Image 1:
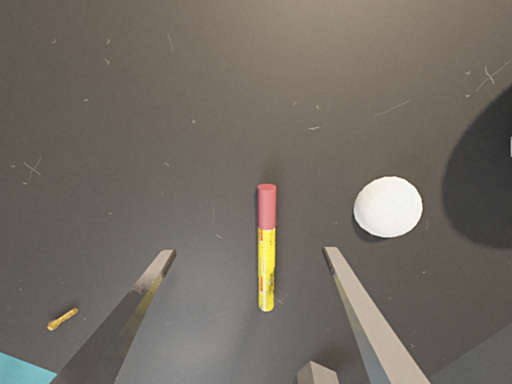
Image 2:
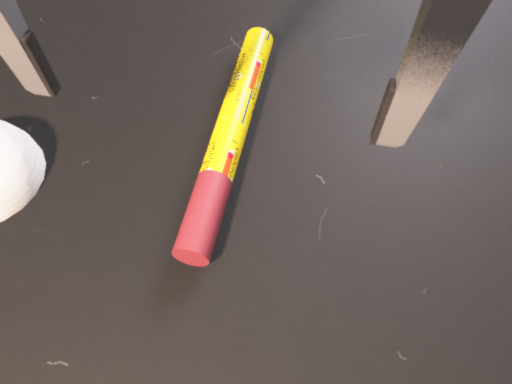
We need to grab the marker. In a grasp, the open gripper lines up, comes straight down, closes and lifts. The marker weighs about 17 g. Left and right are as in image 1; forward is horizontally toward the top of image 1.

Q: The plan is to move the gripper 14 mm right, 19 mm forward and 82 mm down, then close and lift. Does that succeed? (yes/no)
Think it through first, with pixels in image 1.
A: Open fingertips: [219, 178] and [318, 175]
Their height above the table: 7 mm
Way in: clear.
Between the pads: nothing. They close 7 mm to the side of it.
Answer: no

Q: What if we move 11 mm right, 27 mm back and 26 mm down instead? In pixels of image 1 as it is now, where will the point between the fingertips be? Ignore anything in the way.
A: [265, 261]

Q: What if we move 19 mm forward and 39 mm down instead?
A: [250, 196]

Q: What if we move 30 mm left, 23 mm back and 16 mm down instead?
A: [206, 263]

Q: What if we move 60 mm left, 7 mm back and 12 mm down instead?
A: [158, 247]

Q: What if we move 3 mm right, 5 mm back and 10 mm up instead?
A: [253, 268]

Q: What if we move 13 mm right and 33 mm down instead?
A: [268, 223]

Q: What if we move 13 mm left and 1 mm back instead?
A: [226, 252]

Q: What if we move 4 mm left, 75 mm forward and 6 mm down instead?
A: [240, 118]
